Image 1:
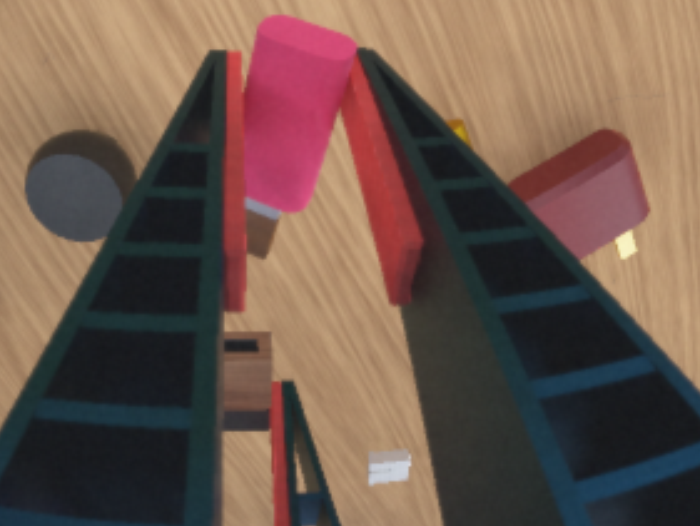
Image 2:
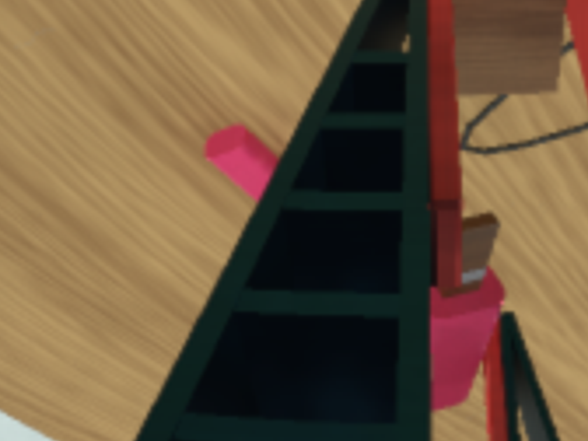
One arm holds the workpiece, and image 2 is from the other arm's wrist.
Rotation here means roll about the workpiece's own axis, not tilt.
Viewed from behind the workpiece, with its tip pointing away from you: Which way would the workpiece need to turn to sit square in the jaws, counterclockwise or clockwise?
counterclockwise
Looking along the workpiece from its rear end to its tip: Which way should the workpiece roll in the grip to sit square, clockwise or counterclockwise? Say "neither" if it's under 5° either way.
counterclockwise
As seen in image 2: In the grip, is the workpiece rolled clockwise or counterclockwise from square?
counterclockwise
